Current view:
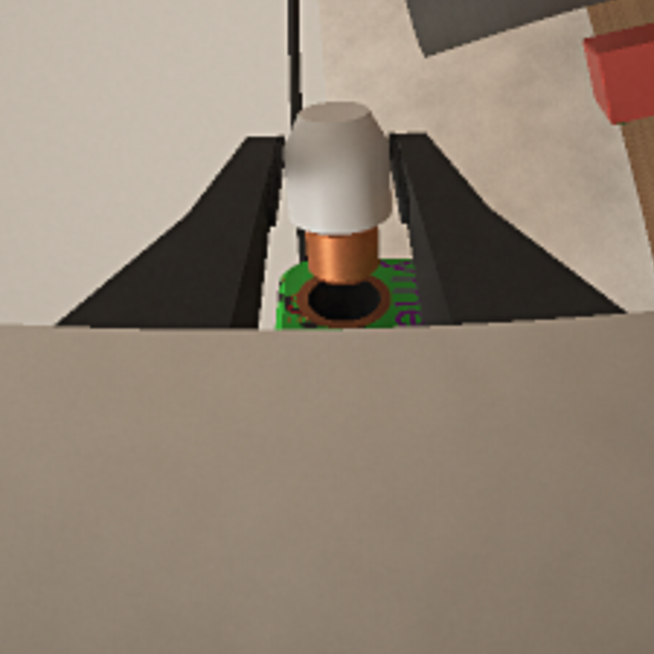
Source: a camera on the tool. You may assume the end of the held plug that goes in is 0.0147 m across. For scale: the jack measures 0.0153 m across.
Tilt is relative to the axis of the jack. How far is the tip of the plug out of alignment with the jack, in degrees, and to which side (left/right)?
2 degrees, right

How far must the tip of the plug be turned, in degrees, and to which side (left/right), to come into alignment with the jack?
2 degrees, left

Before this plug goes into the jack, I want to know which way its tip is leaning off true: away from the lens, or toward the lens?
Toward the lens
